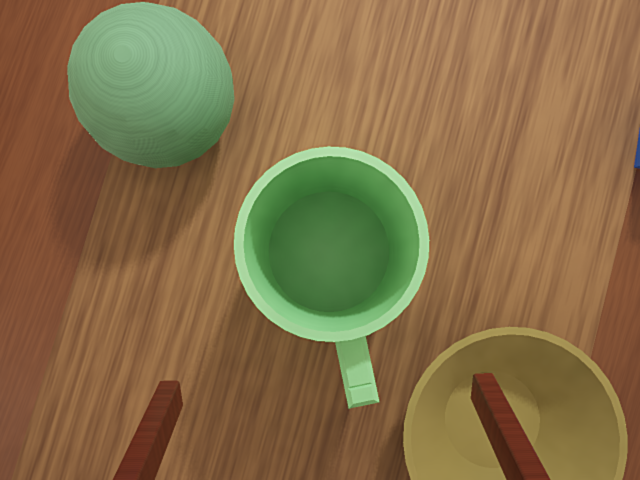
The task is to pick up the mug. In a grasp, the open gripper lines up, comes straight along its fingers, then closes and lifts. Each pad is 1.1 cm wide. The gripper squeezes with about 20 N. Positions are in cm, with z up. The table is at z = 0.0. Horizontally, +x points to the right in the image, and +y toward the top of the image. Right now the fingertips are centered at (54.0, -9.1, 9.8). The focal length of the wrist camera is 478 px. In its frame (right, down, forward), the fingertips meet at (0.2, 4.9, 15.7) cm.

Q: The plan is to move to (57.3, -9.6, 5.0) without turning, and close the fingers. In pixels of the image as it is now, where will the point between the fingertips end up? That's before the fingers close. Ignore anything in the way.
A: (403, 374)

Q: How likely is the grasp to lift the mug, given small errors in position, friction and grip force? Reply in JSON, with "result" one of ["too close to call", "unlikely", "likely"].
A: {"result": "likely"}

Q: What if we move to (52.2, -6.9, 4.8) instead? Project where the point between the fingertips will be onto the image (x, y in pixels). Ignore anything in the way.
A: (283, 309)

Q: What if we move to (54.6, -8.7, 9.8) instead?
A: (344, 377)

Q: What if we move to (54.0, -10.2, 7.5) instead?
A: (325, 403)

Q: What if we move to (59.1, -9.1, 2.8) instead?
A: (433, 353)

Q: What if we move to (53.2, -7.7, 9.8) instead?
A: (303, 345)

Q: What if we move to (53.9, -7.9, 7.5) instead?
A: (323, 342)

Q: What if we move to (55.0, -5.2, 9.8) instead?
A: (357, 269)
